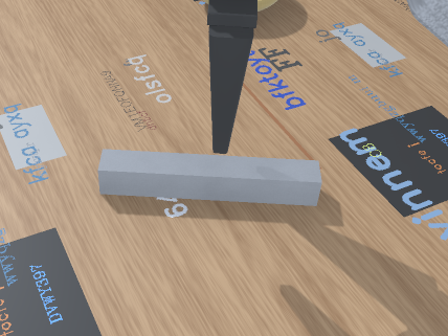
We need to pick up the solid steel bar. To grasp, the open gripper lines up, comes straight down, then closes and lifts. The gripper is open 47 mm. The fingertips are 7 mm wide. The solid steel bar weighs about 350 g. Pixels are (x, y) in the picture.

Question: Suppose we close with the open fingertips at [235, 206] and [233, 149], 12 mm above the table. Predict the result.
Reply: It's held firmly, and lifts cleanly.
